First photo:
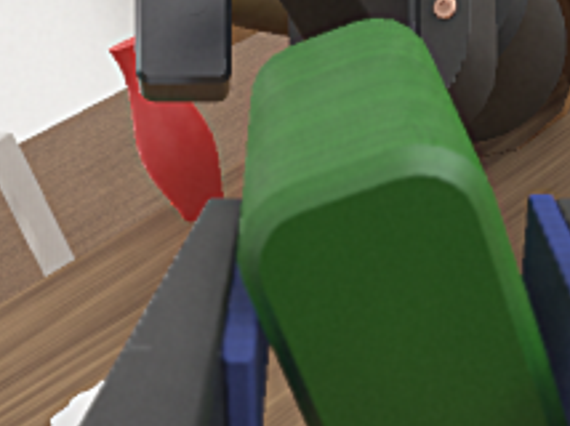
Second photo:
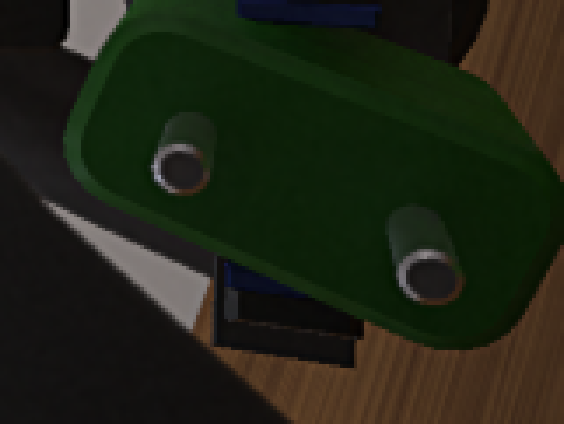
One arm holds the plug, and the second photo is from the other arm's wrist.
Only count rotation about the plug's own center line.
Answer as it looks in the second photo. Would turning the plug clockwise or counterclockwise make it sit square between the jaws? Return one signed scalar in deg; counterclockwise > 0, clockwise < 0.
20
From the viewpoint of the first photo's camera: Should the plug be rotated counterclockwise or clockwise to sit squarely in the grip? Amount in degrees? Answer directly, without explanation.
clockwise, 20°
